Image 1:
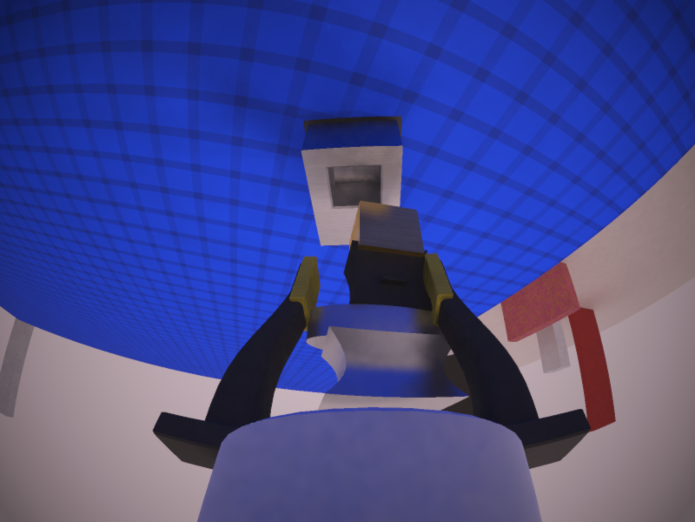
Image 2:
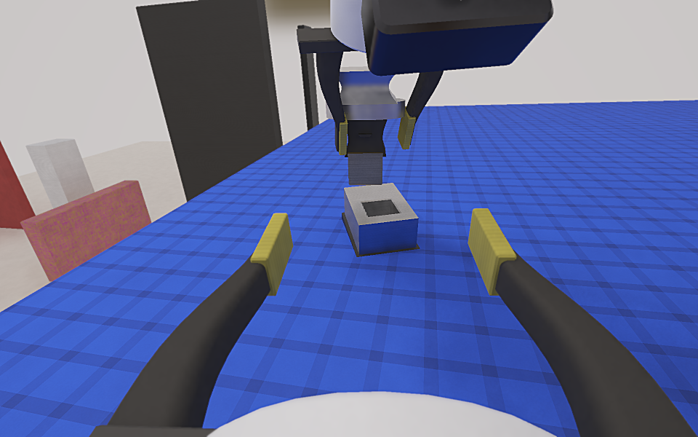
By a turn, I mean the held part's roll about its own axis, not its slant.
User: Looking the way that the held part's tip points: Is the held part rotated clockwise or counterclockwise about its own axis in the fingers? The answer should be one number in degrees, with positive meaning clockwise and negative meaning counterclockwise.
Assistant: 13
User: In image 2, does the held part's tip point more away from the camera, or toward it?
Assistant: Away
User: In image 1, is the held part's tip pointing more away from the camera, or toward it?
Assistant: Away
